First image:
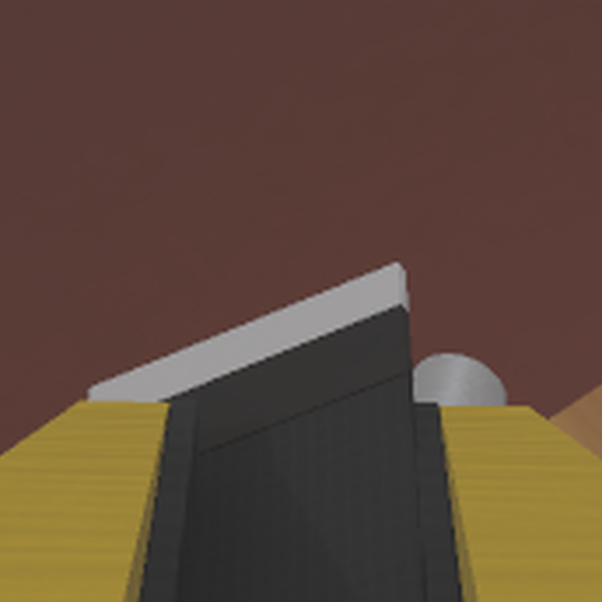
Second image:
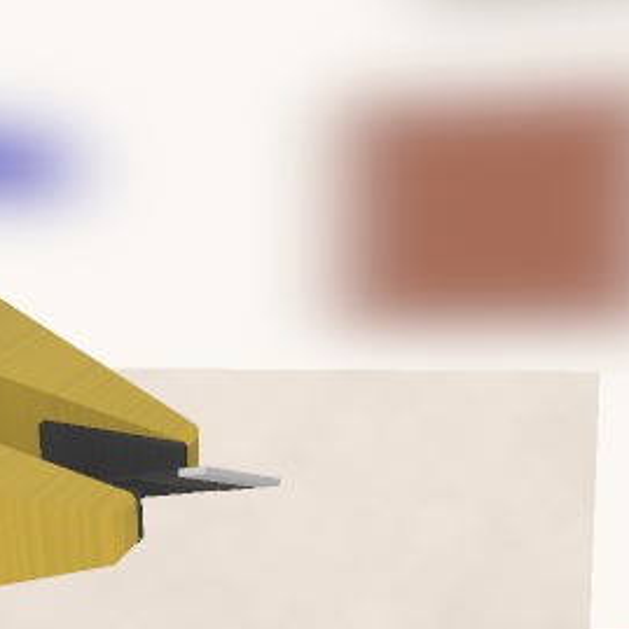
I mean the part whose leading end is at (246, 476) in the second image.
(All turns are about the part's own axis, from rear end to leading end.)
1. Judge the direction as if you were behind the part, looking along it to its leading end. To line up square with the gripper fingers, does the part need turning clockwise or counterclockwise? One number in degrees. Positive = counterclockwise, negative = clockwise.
-29.0
